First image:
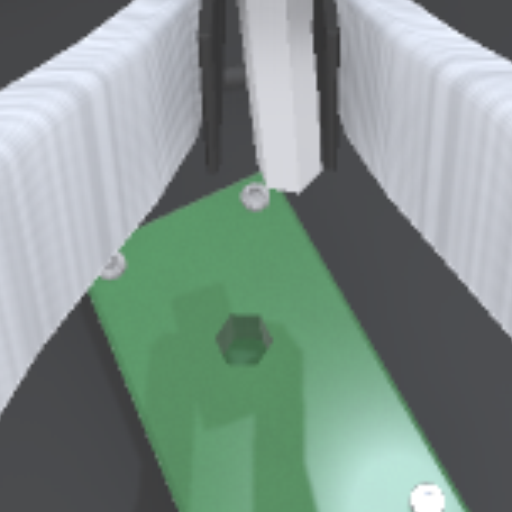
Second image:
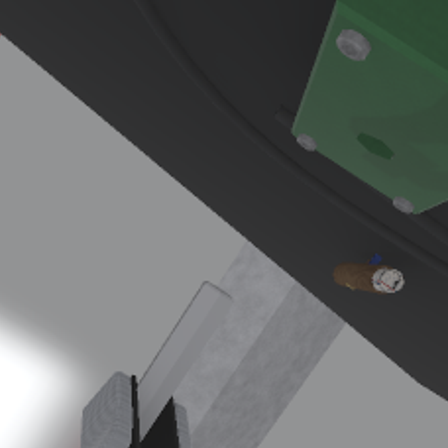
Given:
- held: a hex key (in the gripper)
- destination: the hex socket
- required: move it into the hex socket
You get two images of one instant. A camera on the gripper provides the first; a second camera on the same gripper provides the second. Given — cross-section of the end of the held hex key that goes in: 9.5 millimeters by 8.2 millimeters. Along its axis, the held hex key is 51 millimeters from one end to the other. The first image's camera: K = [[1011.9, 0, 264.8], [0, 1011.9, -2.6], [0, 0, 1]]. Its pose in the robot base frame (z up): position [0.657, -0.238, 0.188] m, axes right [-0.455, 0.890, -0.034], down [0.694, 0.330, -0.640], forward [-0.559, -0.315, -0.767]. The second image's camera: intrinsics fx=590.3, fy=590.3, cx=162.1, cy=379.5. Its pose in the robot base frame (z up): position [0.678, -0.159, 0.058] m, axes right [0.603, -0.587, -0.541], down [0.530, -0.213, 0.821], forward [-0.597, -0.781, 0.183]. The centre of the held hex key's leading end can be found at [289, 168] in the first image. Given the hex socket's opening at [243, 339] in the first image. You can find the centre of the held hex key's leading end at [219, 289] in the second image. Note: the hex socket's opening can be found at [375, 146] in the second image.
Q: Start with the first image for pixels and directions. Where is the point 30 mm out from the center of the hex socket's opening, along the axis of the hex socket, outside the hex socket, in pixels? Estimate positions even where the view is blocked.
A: [234, 264]
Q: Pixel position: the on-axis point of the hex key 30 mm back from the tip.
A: [278, 34]
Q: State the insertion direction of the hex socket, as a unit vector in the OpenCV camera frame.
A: [0.03, 0.64, 0.77]
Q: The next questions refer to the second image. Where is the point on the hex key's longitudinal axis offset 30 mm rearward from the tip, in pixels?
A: [153, 390]
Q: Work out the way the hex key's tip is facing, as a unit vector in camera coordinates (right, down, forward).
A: [0.53, -0.81, -0.25]
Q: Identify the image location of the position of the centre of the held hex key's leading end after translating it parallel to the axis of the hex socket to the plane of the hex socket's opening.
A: [329, 122]
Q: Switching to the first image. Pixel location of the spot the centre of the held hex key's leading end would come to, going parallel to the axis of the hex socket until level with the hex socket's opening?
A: [293, 295]
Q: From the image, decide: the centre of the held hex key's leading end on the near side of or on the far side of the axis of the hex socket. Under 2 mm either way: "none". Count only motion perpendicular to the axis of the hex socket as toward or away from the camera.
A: far side
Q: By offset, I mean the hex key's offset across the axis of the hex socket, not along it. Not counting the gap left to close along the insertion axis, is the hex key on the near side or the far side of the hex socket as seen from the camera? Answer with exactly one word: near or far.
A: far
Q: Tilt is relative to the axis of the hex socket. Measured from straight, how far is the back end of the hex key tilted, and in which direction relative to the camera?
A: 3°, away from the camera
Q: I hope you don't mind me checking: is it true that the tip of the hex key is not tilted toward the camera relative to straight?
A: No
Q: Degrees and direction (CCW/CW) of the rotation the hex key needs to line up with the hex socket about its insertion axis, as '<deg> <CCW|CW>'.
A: 9 CCW
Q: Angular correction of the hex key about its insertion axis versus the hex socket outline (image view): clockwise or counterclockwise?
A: counterclockwise
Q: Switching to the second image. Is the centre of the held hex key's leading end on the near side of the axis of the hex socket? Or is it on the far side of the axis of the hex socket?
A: far side
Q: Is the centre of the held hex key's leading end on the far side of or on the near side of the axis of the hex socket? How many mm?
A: far side, 3 mm
